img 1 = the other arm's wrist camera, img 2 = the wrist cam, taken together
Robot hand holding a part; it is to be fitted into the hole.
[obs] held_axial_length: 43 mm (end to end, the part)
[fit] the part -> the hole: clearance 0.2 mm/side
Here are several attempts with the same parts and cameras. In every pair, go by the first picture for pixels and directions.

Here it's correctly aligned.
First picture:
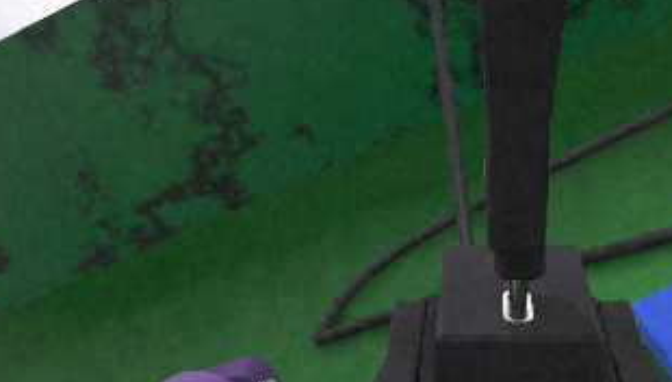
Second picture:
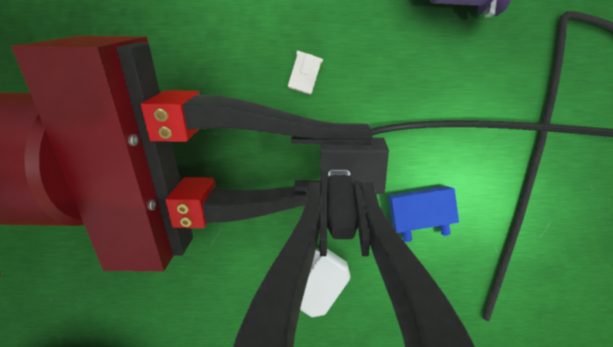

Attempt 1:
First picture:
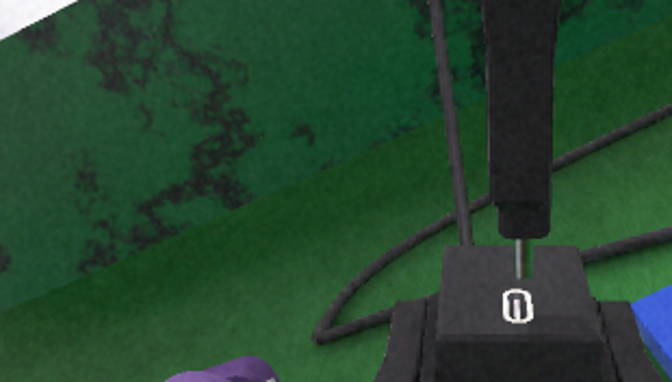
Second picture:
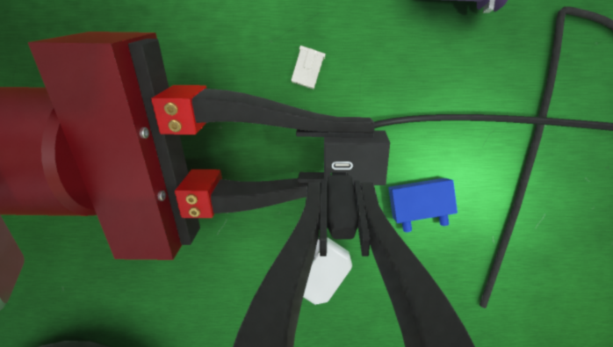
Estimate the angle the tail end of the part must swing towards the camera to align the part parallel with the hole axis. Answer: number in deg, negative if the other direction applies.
-0.2

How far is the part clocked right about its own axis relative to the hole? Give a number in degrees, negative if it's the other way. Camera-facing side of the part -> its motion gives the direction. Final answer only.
0.0

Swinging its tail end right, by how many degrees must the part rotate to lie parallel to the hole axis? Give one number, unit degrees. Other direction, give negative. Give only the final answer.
1.1

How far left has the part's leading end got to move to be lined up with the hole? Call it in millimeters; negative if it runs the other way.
0.6

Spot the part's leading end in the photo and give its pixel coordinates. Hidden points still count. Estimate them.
(522, 267)

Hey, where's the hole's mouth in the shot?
(517, 305)
